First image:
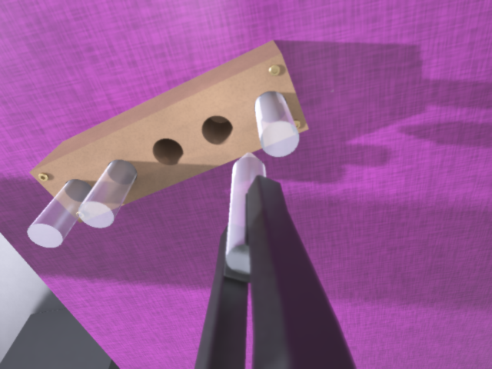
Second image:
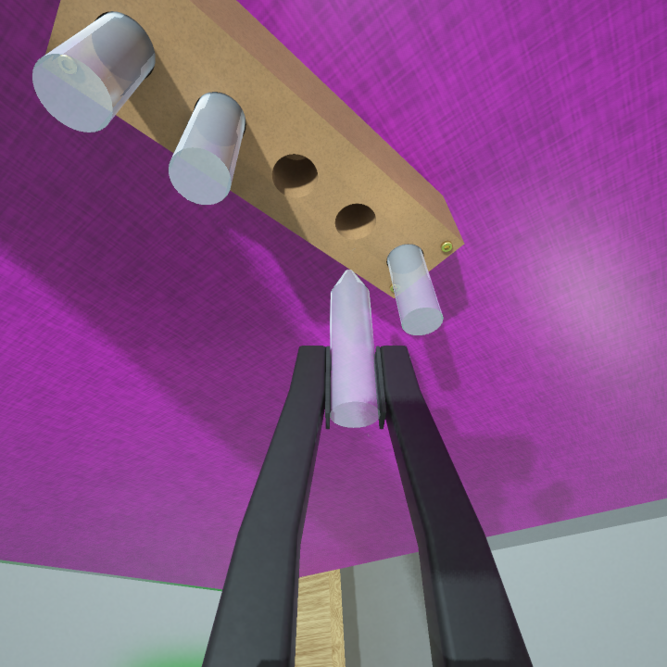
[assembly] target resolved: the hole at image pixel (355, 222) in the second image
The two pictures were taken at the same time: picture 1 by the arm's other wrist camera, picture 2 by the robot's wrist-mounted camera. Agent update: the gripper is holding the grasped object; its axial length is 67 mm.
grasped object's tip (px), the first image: [249, 155]
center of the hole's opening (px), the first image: [217, 130]
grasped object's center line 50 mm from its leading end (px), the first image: [249, 223]
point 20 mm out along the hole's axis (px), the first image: [215, 148]
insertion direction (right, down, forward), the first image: [-0.03, -0.55, 0.84]
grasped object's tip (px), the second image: [349, 273]
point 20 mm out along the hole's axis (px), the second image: [360, 253]
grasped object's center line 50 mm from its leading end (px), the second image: [353, 369]
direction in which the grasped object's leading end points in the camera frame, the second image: [0.00, -0.74, 0.67]
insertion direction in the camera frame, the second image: [-0.05, -0.75, 0.66]
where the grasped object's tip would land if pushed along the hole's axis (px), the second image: [347, 260]
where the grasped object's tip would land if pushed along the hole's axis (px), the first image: [248, 148]
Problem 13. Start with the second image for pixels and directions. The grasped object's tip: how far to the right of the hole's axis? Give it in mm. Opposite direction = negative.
-5.4
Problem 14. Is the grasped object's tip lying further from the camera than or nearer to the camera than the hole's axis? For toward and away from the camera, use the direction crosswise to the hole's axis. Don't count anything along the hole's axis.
further
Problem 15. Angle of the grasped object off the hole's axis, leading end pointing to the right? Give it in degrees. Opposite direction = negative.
3
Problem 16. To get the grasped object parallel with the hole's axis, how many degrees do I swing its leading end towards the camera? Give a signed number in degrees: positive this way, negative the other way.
1
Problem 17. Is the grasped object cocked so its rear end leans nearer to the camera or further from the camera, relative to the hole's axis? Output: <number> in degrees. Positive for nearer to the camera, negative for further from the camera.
1
